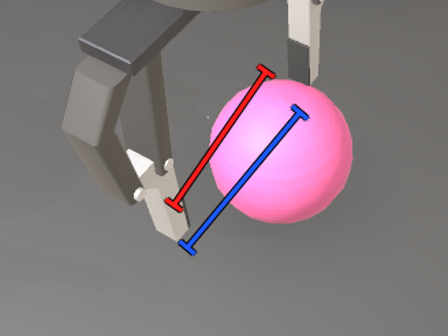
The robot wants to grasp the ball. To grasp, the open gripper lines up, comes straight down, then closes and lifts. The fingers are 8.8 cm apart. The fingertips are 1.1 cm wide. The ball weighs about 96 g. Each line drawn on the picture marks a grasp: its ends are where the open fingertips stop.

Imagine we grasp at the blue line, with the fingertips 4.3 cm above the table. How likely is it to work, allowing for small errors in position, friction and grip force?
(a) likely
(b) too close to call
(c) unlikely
c
